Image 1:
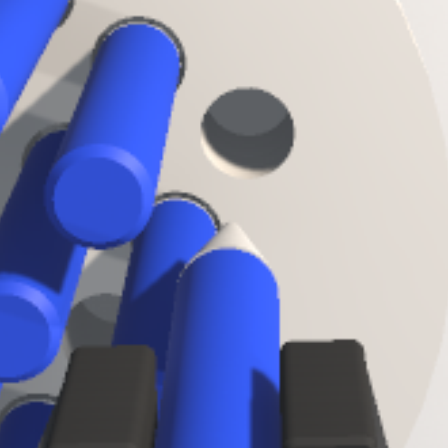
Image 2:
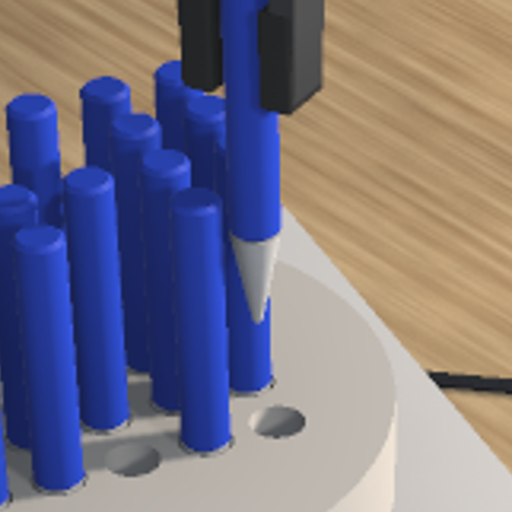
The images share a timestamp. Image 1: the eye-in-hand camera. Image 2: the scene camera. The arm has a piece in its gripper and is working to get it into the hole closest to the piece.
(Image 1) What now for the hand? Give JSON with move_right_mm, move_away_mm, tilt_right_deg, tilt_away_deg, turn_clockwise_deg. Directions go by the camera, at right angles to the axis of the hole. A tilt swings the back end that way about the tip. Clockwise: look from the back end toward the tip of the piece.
{"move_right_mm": 1.4, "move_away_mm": -4.1, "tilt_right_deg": 0, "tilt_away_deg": 0, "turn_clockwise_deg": 0}
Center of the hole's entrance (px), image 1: x=247, y=133
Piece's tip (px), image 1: x=231, y=230
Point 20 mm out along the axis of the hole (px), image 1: x=245, y=178
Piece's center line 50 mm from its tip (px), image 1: x=220, y=411
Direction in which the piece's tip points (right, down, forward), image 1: [0.00, -0.20, 0.98]
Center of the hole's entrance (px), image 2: x=277, y=421
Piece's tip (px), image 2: x=257, y=320
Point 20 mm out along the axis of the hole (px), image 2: x=275, y=341
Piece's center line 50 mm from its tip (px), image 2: x=251, y=98
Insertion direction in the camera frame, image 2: [0.02, 0.72, 0.70]
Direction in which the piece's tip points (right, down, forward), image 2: [0.02, 0.72, 0.69]
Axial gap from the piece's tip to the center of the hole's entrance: 27 mm
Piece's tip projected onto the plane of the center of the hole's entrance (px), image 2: x=260, y=429
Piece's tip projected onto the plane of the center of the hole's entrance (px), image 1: x=234, y=164

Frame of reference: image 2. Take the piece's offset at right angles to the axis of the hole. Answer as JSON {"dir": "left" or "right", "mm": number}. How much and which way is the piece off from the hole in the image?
{"dir": "left", "mm": 4}

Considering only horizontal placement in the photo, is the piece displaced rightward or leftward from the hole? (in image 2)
It's displaced leftward.

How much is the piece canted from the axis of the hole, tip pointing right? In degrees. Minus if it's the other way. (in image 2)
0.0
